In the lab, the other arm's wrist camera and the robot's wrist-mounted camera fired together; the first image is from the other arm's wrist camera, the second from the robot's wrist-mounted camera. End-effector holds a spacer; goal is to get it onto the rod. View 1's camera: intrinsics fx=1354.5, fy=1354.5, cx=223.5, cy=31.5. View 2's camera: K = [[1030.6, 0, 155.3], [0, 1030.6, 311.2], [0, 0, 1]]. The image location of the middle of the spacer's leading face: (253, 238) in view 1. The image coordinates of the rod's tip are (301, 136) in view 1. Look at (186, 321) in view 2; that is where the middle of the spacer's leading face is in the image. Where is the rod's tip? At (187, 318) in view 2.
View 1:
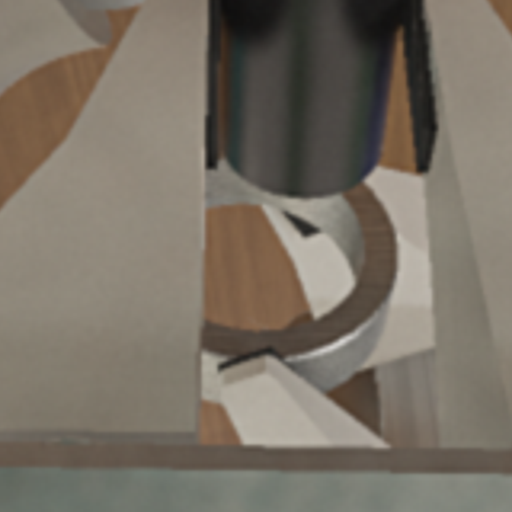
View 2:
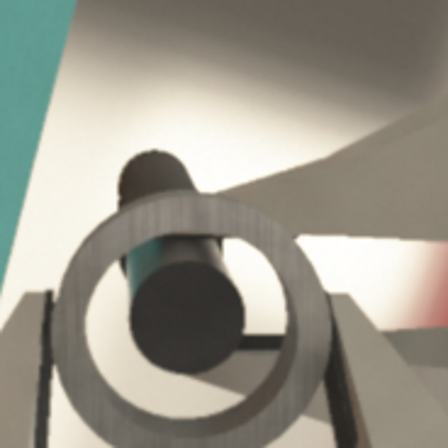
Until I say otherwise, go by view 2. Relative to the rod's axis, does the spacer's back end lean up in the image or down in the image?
up
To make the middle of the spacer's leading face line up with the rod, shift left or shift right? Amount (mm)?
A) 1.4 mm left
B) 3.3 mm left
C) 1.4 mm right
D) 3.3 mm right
C
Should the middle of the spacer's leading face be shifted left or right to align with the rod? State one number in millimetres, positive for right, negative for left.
1.4
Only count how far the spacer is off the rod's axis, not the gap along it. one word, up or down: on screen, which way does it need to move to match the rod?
down
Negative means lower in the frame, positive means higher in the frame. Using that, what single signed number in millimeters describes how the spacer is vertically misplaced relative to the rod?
+4.7 mm
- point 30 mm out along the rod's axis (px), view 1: (289, 300)
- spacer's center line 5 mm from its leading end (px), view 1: (250, 264)
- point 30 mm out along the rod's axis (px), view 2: (202, 379)
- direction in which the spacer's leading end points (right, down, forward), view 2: [-0.05, -0.20, 0.98]
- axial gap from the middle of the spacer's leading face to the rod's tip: 19.5 mm
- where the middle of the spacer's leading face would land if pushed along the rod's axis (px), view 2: (178, 289)
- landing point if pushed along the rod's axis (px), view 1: (258, 127)
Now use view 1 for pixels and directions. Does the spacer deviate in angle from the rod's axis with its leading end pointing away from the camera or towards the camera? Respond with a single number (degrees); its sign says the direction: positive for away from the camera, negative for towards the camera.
1
